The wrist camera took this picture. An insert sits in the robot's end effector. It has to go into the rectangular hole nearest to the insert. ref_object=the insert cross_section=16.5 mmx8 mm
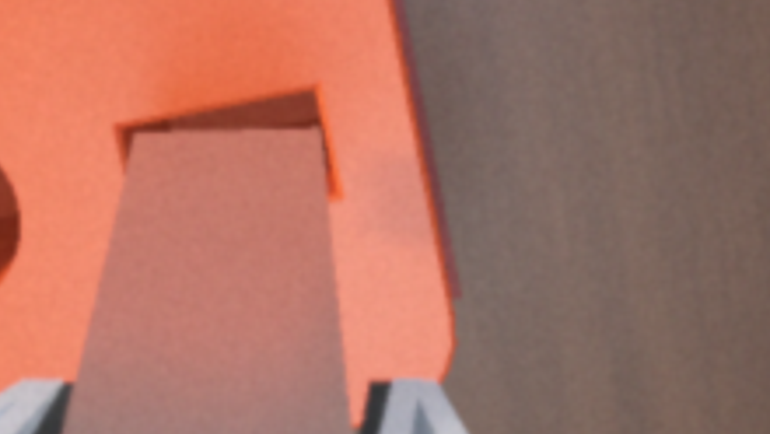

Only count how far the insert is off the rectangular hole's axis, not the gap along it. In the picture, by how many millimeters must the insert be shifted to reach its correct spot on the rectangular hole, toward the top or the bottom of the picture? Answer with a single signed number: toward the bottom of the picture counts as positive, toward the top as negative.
+1.2 mm
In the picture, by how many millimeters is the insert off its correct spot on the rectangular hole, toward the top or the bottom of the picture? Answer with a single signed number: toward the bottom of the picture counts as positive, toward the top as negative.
-1.2 mm
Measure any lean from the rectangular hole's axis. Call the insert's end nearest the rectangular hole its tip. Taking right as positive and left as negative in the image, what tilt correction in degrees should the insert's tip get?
1.7°
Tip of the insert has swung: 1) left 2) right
1
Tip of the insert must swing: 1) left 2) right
2
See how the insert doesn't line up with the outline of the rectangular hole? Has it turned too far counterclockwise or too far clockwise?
clockwise
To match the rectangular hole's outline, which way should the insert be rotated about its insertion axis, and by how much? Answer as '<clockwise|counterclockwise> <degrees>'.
counterclockwise 10.3
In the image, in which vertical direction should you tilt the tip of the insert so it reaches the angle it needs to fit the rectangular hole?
Down
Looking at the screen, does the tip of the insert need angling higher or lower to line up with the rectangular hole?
Lower
